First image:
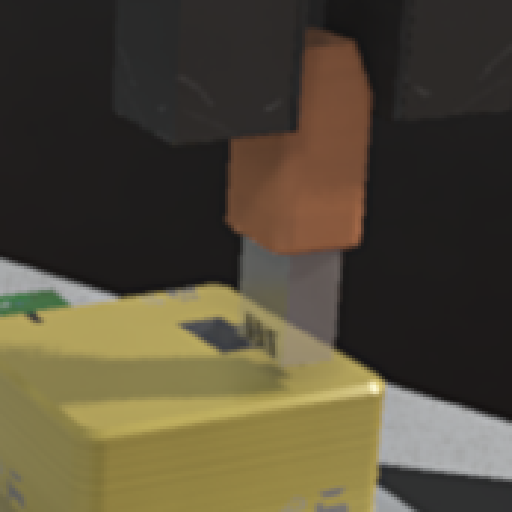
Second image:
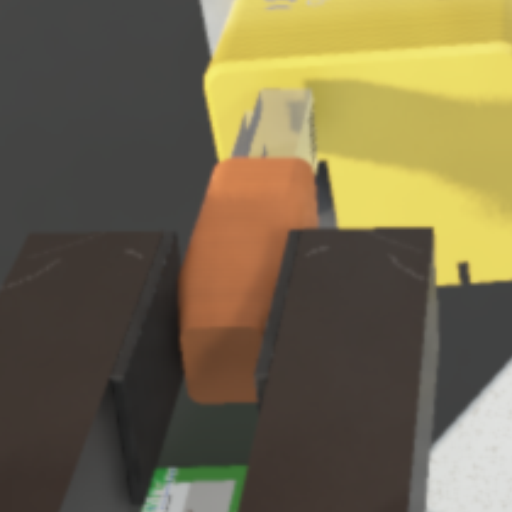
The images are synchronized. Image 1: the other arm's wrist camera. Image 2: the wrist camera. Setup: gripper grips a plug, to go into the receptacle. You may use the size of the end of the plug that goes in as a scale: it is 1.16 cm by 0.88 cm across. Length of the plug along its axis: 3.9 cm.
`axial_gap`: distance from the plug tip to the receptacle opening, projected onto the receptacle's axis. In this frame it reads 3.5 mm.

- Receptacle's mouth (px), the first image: (221, 334)
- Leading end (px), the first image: (283, 348)
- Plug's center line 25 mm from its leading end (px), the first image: (297, 155)
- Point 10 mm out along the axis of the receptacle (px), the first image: (225, 263)
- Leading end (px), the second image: (289, 125)
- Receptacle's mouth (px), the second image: (307, 196)
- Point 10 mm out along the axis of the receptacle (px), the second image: (295, 248)
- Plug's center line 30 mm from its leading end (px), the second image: (243, 297)
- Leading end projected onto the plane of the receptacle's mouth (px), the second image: (294, 108)
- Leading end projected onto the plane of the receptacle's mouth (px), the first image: (281, 374)
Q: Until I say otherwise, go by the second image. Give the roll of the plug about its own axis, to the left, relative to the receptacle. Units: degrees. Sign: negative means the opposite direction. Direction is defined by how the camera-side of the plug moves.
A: -4
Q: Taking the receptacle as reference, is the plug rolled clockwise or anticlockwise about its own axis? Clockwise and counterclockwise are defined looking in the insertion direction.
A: Clockwise
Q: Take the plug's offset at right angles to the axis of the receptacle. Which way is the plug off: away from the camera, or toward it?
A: toward
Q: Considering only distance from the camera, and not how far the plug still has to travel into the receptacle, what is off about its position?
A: It is too close to the camera
